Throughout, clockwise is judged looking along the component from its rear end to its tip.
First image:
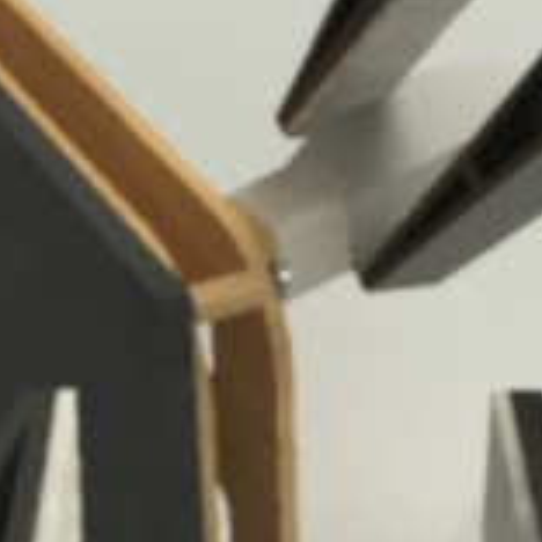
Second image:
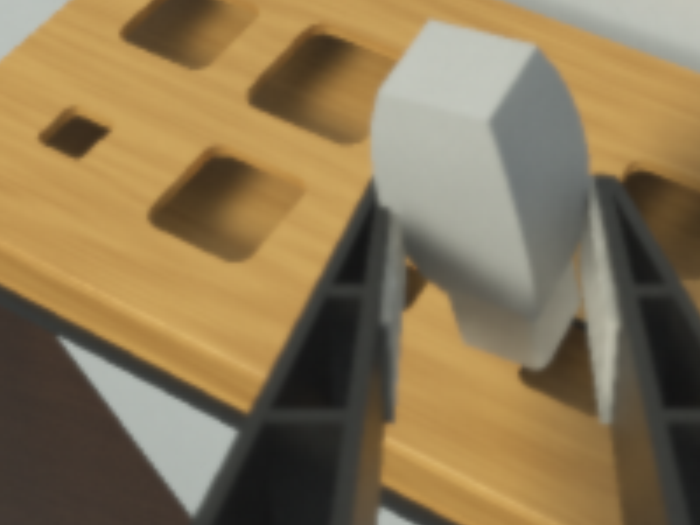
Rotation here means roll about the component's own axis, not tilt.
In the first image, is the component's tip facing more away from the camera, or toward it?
Toward
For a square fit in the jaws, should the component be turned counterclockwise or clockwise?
Counterclockwise
